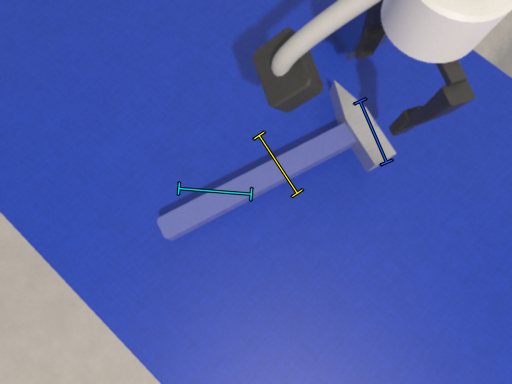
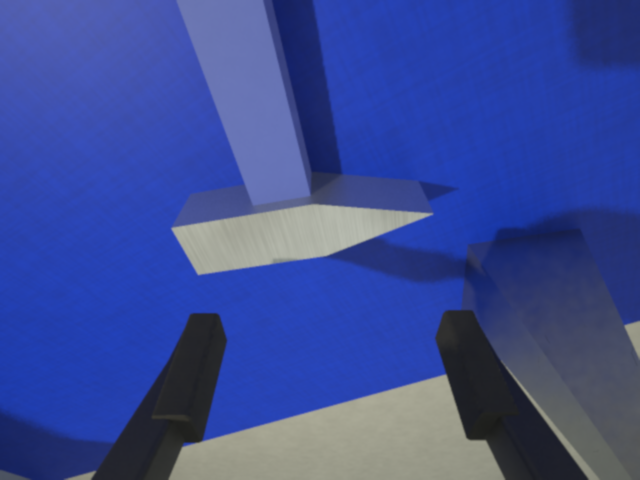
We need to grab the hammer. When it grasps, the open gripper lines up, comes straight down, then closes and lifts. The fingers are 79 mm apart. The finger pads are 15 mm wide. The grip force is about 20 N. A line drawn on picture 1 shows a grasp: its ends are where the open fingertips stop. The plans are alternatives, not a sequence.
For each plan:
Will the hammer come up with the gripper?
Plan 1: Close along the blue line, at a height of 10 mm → No.
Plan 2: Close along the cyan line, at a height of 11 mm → No.
